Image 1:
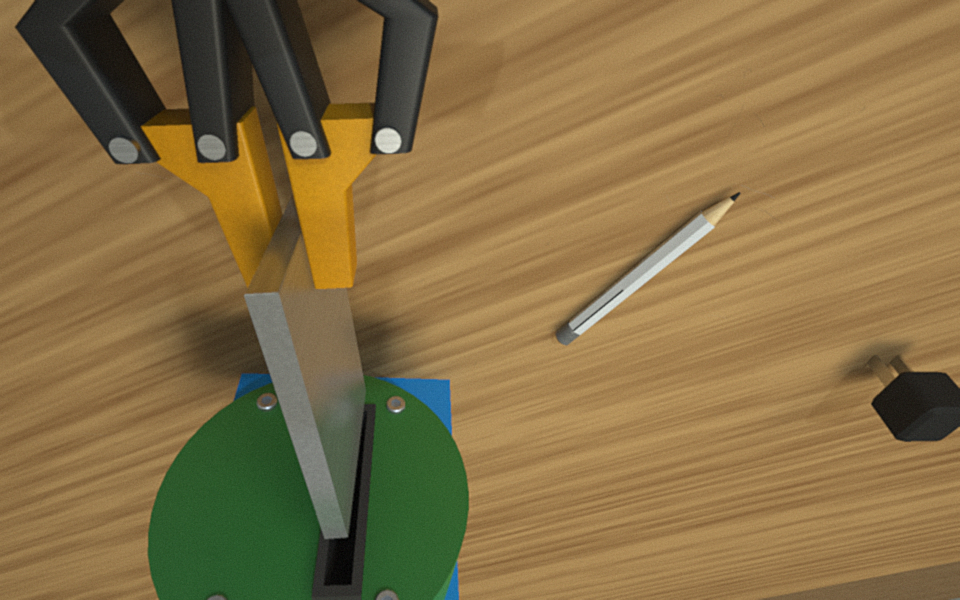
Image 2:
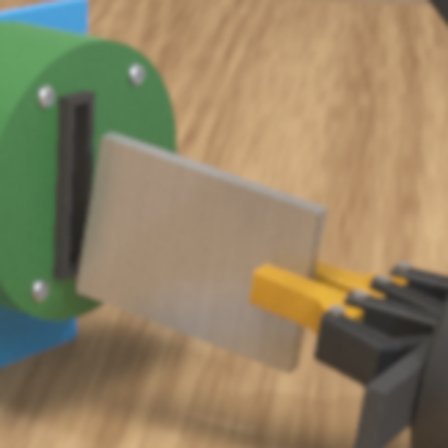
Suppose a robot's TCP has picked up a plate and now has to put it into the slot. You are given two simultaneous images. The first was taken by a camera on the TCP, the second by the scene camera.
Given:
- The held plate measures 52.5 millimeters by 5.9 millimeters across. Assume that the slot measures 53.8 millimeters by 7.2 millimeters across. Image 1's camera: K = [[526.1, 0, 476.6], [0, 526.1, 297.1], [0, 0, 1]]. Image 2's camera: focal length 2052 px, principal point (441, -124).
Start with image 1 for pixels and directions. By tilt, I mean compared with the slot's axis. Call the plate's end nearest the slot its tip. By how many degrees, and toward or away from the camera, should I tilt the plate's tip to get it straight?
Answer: 10 degrees, away from the camera.
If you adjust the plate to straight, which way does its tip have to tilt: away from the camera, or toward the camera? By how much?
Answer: Away from the camera, 10 degrees
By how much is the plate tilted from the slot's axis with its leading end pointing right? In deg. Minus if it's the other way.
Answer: +7
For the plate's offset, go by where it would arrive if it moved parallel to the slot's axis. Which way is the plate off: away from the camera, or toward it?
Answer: away
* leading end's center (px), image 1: (348, 454)
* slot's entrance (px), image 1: (348, 487)
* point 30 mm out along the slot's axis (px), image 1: (345, 433)
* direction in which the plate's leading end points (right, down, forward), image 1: [0.01, 0.81, 0.59]
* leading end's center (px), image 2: (93, 212)
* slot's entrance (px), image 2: (79, 186)
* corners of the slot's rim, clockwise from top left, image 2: (74, 105), (89, 101), (84, 265), (68, 271)
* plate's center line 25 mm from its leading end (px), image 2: (160, 236)
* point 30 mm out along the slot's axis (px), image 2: (152, 205)
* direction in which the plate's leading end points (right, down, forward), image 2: [-0.90, -0.25, 0.37]
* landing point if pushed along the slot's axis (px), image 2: (79, 208)
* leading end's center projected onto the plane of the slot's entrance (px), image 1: (348, 464)
